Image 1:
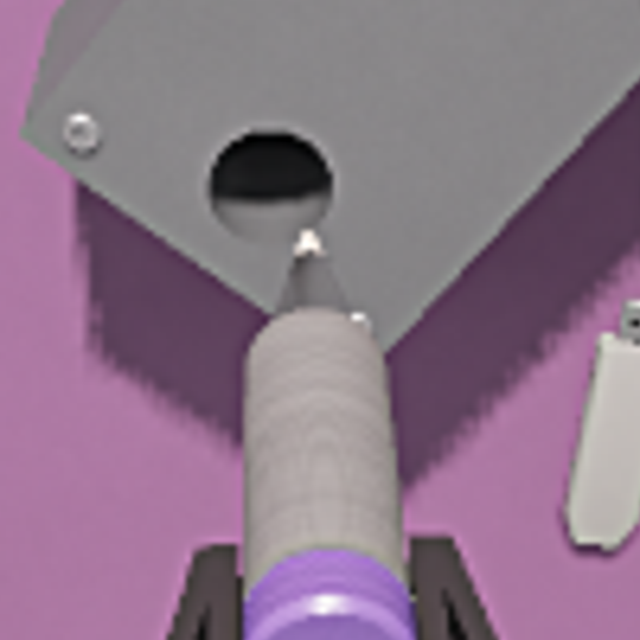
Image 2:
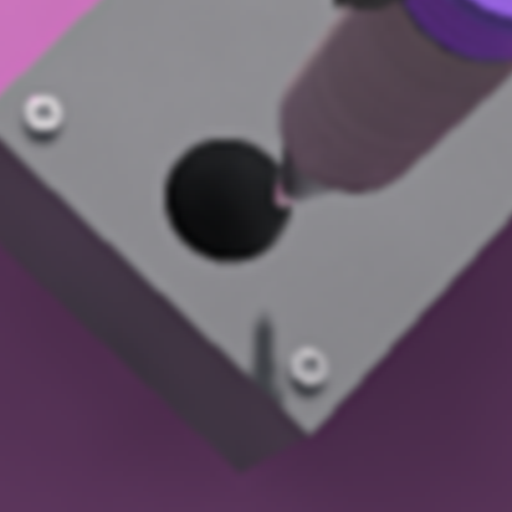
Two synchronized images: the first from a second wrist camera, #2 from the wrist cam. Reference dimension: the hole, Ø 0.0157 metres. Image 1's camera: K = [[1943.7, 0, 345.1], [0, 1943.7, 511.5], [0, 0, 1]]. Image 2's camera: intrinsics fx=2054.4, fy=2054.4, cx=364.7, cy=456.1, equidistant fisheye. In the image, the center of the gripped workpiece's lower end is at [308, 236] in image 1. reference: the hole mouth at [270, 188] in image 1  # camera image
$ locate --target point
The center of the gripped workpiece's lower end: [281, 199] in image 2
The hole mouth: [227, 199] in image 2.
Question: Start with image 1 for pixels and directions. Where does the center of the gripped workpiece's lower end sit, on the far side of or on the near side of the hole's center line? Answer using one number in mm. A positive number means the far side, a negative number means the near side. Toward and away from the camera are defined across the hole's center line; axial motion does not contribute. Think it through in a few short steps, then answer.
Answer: Image 1: leading end at [308, 236], hole at [270, 188]
Image 2: leading end at [281, 199], hole at [227, 199]
Let g be the gap along the axis, d the offset away from image 1's camera, and s the offset to the right in image 1
s ≈ 4.5 mm
In image 1 it looks 5.8 mm out along the axis: 0.4 g + 0.92 d - 0.02 s = 5.8
In image 2 it looks 3.8 mm out along the axis: 0.29 g - 0.79 d + 0.53 s = 3.8
Solving: g = 10.2 mm, d = 2.0 mm
Final answer: 2.0
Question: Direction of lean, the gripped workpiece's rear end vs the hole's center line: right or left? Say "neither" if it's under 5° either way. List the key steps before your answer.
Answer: Leading end at [308, 236]
50 mm back along its center line: [319, 449]
If it were straight, that would be at [319, 449]
The difference has a component of 0.0 px left
At about 10.04 px/mm, that's 0.0 / 10.04 = 0.0 mm
Its rear end leans asin(0.0 / 50) = 0° that way
Final answer: neither
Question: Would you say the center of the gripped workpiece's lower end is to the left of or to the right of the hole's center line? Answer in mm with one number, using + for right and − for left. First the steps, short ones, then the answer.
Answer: Leading end at [308, 236], hole at [270, 188]
Gap along the axis ≈ 10.1 mm
Pushed straight in, it lands at [307, 202]
Its miss has a component of 36.0 px right
Scale that way ≈ 7.98 px/mm
Offset = 36.0 / 7.98 = 4.5 mm
Final answer: 4.5
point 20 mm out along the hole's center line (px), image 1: [271, 258]
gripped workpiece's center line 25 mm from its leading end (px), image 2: [331, 144]
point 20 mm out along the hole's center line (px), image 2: [260, 158]
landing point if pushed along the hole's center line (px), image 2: [264, 219]
